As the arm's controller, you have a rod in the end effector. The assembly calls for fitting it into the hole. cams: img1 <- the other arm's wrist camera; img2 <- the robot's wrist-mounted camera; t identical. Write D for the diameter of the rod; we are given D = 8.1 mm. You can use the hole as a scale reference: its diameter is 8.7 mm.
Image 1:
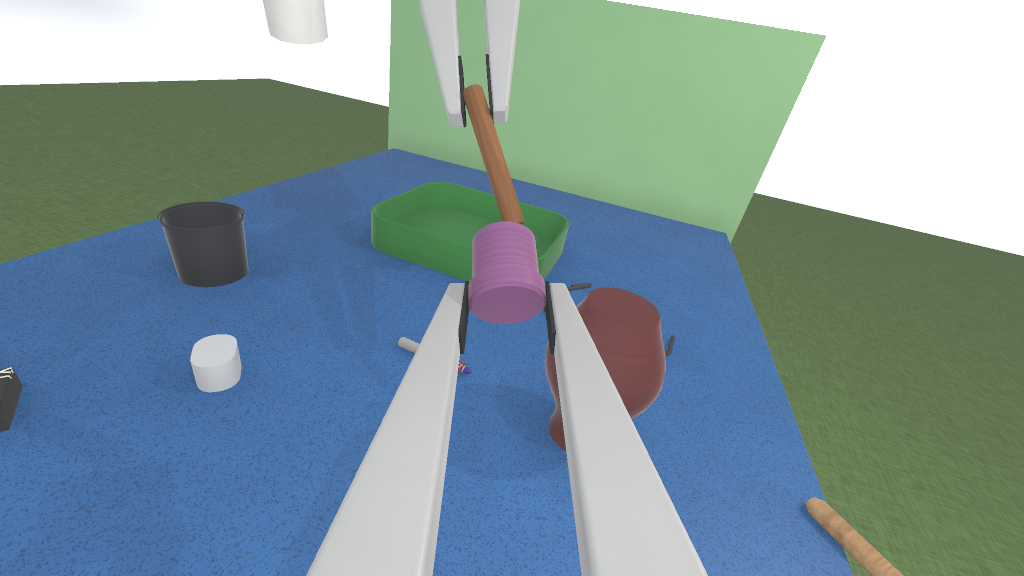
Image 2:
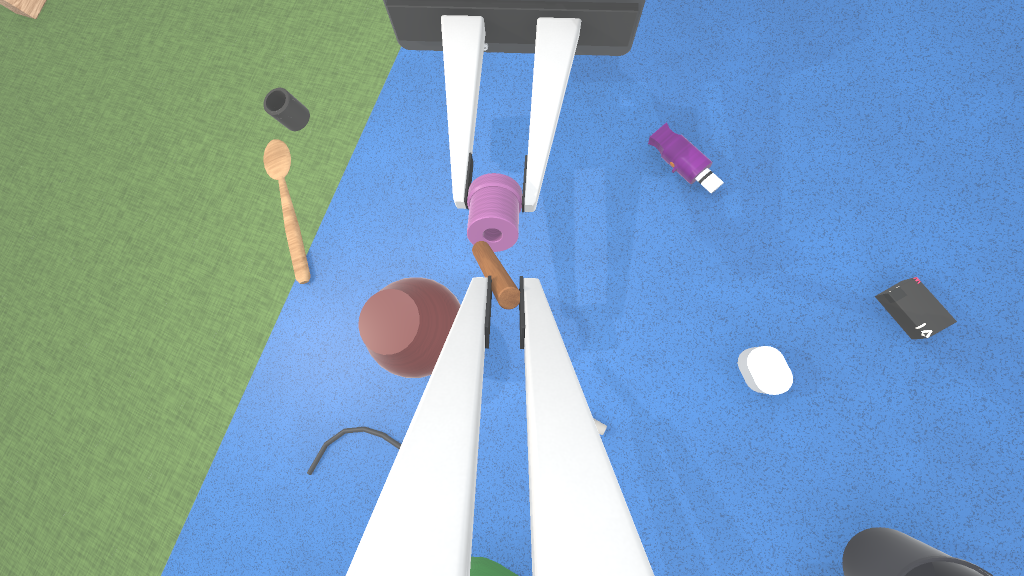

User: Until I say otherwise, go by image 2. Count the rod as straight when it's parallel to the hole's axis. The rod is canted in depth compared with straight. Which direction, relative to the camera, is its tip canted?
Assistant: Away from the camera

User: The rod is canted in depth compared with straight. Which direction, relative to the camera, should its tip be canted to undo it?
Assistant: Toward the camera

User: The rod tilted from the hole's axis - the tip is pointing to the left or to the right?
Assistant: Left

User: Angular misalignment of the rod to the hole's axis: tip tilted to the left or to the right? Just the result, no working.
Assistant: Left
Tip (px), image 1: (515, 225)
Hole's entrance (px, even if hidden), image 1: (503, 242)
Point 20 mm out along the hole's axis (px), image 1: (501, 203)
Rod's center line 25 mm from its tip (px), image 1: (495, 164)
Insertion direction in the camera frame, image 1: [0.05, 0.83, -0.55]
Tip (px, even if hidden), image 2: (481, 249)
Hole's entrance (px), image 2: (492, 235)
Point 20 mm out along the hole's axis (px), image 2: (490, 270)
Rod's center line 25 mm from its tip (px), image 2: (491, 268)
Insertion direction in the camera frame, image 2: [0.03, -0.81, 0.58]
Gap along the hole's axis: 8 mm
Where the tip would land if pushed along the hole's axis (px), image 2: (482, 235)
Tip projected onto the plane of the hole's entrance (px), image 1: (516, 242)
